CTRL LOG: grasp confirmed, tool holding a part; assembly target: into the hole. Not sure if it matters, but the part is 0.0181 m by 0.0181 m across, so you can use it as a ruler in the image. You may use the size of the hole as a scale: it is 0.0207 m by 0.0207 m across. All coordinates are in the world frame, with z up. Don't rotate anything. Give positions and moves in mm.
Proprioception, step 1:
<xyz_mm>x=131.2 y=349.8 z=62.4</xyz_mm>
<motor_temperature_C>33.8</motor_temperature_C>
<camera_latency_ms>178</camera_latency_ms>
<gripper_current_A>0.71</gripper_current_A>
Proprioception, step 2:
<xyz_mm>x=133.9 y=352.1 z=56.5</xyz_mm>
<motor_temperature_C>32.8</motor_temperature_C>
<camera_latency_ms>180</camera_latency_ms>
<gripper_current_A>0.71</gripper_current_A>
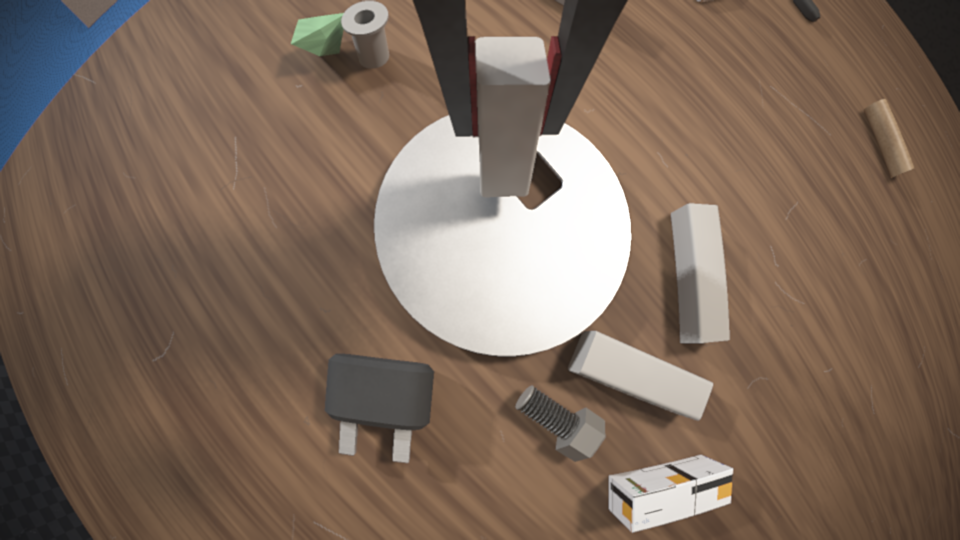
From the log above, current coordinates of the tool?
x=133.9 y=352.1 z=56.5

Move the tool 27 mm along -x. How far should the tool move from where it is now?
x=-27.0 y=0.0 z=0.0

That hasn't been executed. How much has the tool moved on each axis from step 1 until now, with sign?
x=2.7 y=2.3 z=-5.9
